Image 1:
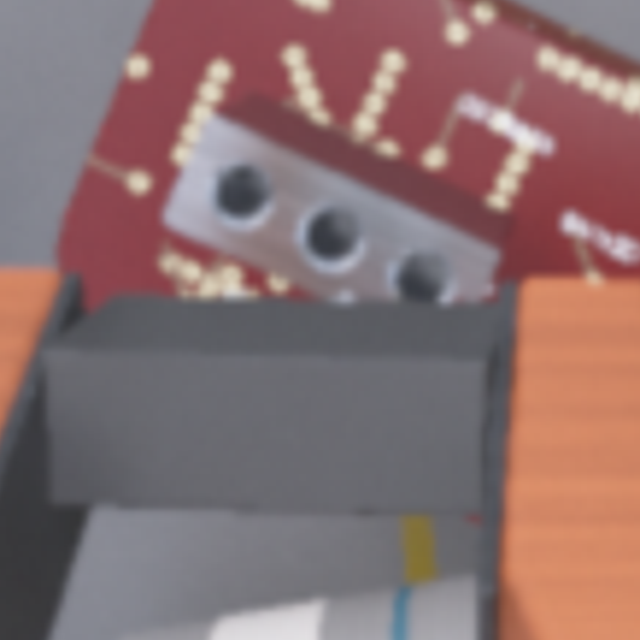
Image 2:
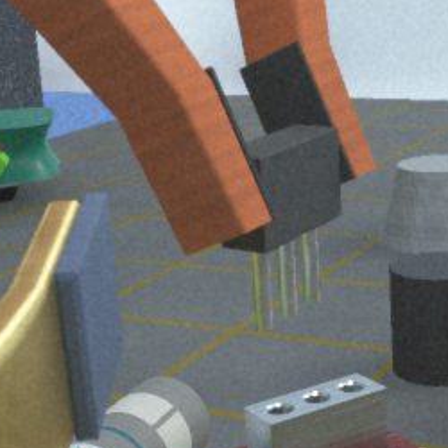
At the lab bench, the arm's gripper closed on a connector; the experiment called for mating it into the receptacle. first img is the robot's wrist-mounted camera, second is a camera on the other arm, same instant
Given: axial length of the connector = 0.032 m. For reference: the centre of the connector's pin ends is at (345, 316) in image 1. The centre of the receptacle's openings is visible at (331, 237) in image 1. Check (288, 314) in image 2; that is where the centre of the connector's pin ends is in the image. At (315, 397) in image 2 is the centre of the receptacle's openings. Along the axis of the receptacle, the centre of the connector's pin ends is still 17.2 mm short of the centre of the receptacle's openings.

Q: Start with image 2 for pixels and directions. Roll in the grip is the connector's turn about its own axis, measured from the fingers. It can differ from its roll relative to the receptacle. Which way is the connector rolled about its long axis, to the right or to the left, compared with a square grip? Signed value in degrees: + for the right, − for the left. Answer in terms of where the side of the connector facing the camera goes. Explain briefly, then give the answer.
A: Across its tip, its midline runs from (281, 313) to (295, 315)
Square in the fingers, that would run from (281, 313) to (295, 315)
So it's rolled about 0°
Answer: 0
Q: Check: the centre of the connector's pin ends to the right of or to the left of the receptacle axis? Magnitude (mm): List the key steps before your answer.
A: Tip at (288, 314), receptacle at (315, 397)
Gap along the axis ≈ 17.2 mm
Pushed straight in, it lands at (293, 403)
Its miss has a component of 22.4 px to the left
Scale that way ≈ 5.42 px/mm
Offset = 22.4 / 5.42 = 4.1 mm
Answer: Left, 4.1 mm
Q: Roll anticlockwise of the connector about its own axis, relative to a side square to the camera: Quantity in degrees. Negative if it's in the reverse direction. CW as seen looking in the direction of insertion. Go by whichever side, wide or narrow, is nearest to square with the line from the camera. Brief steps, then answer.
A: Across its tip, its midline runs from (281, 313) to (295, 315)
Square to the camera, that would run from (280, 314) to (296, 313)
So it's rolled about 34° clockwise
Answer: -34
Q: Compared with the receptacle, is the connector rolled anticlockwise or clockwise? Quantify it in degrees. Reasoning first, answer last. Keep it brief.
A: Across its tip, its midline runs from (281, 313) to (295, 315)
Matched to the receptacle, that would run from (284, 312) to (292, 316)
So it's rolled about 24° anticlockwise
Answer: Anticlockwise, 24°
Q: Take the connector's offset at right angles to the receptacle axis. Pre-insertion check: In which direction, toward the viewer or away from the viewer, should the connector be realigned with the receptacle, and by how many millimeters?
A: Away from the viewer, 2.0 mm
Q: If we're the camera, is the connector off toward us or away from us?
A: toward us
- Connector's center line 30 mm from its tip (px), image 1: (272, 425)
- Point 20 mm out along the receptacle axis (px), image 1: (282, 290)
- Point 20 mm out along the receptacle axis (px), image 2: (310, 294)
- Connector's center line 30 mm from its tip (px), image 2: (279, 152)
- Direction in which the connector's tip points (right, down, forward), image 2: [0.05, 0.96, 0.28]
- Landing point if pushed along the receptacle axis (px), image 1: (380, 267)
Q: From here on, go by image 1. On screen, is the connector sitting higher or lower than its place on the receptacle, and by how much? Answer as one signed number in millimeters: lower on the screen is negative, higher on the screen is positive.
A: -2.4 mm
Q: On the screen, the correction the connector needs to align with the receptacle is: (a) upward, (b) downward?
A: (a) upward
